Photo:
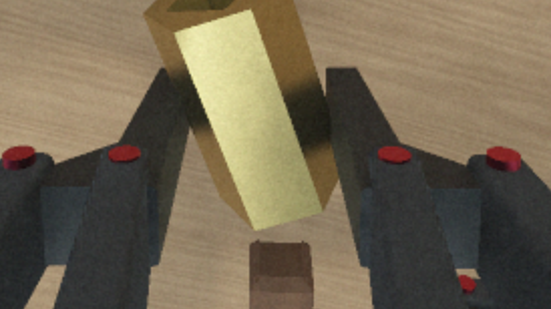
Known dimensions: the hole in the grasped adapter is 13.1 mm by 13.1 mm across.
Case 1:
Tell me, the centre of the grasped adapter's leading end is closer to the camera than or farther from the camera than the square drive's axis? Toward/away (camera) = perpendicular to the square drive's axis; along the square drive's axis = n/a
Farther
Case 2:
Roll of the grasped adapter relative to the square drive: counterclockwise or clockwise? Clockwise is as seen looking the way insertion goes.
Clockwise
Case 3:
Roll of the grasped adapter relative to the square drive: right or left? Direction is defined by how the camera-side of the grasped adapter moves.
Left
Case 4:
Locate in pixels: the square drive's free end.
[281, 259]
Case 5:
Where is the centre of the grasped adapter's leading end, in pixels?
[283, 181]
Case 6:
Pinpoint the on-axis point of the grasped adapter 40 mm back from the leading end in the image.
[220, 12]
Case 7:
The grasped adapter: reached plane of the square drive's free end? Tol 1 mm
No
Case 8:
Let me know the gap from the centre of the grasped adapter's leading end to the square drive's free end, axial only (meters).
0.0145 m
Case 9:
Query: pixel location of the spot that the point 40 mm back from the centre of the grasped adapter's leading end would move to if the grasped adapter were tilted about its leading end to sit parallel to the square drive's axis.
[289, 4]
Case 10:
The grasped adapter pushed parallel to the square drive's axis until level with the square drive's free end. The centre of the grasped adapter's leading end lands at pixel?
[281, 236]
